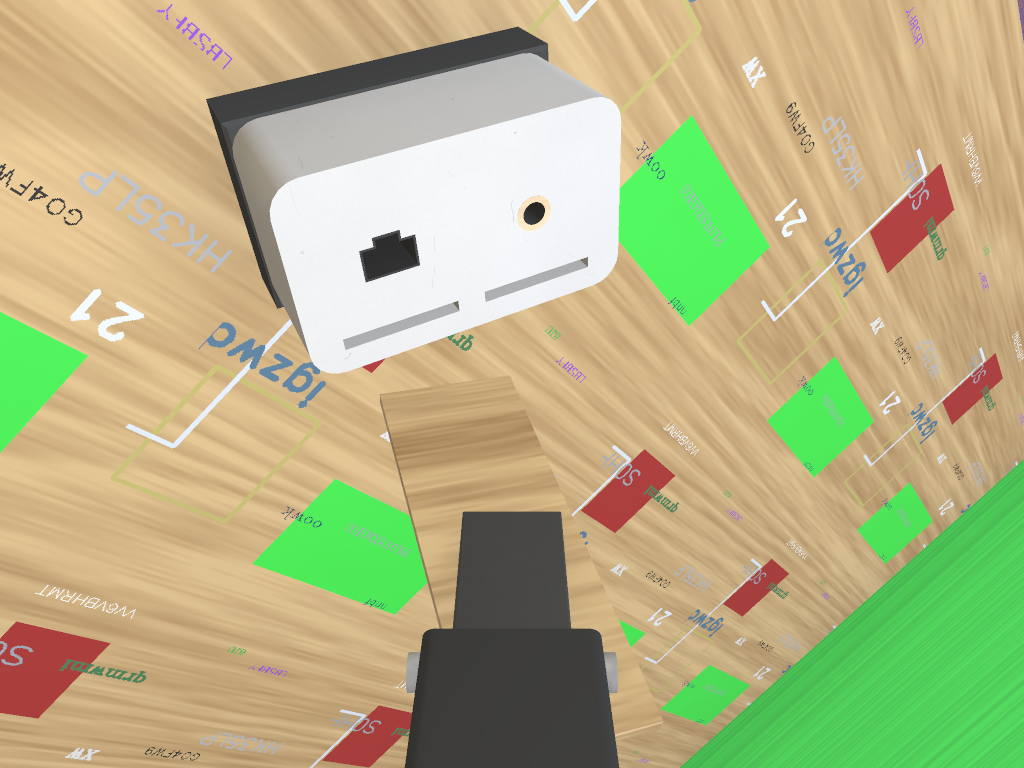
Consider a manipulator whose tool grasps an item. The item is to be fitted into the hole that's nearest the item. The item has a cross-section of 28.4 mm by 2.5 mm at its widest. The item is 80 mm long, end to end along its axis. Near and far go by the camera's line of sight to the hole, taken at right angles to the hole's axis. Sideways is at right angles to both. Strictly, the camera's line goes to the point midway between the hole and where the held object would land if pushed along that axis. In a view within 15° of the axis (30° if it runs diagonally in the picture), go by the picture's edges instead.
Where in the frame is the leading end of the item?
(445, 388)
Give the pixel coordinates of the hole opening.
(402, 325)
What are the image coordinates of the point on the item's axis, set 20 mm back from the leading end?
(469, 454)
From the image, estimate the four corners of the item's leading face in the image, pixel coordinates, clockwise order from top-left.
(379, 393), (509, 374), (508, 383), (379, 402)
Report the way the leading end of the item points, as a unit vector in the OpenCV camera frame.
[-0.29, -0.65, 0.70]
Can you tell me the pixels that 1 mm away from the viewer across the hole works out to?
3.4
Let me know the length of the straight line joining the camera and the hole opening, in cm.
19.4 cm
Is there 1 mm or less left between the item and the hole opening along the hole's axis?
no
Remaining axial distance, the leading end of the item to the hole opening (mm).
24.9 mm
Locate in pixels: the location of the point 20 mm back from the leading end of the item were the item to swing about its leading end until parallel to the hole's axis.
(485, 445)
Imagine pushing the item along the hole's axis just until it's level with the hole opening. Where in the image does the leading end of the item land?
(403, 328)
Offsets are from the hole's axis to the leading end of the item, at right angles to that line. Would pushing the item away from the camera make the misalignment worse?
Yes
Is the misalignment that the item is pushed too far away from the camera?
Yes
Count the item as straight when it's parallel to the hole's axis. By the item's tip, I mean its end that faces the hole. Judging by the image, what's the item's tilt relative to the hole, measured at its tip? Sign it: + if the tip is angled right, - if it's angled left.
11°
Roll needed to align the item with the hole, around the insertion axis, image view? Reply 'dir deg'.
ccw 7
